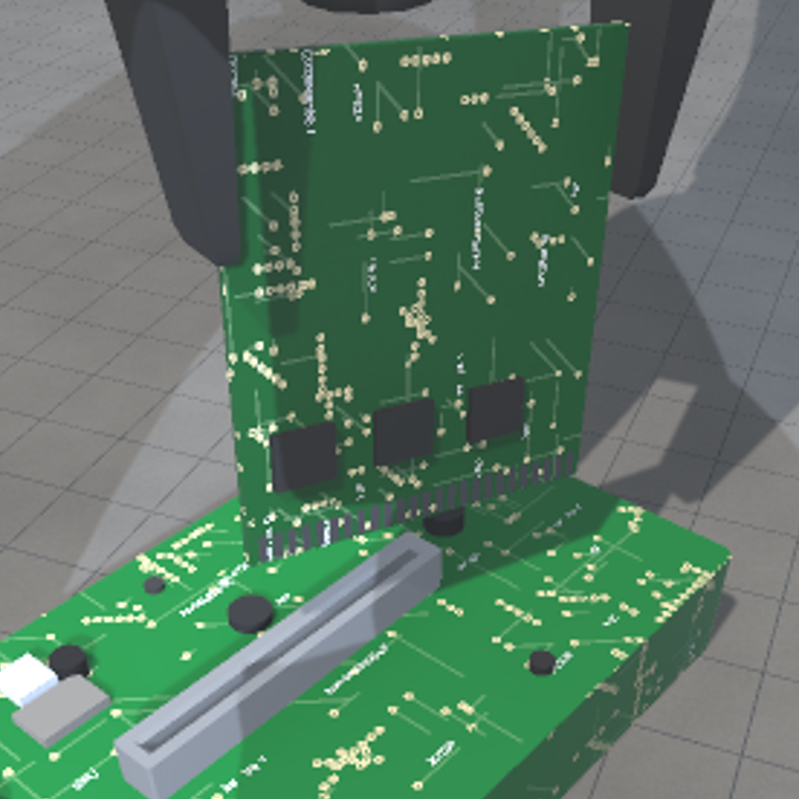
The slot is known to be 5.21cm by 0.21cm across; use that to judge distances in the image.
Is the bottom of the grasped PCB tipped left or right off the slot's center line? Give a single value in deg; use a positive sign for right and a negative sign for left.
-1
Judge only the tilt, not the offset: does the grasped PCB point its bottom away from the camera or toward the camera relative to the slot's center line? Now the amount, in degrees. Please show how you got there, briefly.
Bottom at [421, 515]
50 mm back along its center line: [431, 111]
If it were straight, that would be at [423, 128]
The difference has a component of 20.7 px away from the camera
At about 3.44 px/mm, that's 20.7 / 3.44 = 6.0 mm
Its back end leans asin(6.0 / 50) = 7° that way, so its bottom points toward the camera
Final answer: toward, 7°
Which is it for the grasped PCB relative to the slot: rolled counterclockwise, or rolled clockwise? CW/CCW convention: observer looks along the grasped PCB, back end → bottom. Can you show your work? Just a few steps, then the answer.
Across its bottom, its midline runs from [252, 564] to [569, 473]
Matched to the slot, that would run from [289, 592] to [530, 452]
So it's rolled about 19° clockwise
Final answer: clockwise
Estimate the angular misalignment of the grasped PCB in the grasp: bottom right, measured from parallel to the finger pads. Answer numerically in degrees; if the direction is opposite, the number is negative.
0
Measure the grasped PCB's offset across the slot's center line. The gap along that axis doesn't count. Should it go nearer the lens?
Yes
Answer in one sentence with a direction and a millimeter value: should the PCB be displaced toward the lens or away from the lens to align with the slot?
It should be displaced 8.6 mm toward the lens.
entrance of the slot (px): [292, 637]
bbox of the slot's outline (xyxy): [141, 545, 418, 747]
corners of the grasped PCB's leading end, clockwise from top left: [249, 561], [566, 470], [573, 475], [254, 567]
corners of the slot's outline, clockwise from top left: [141, 740], [408, 545], [418, 551], [152, 747]
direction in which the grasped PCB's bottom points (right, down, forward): [-0.02, 0.78, 0.62]
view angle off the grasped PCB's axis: 60°
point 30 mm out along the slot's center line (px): [272, 454]
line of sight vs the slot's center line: 47°
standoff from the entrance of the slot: 13.5 mm
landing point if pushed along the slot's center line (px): [421, 590]
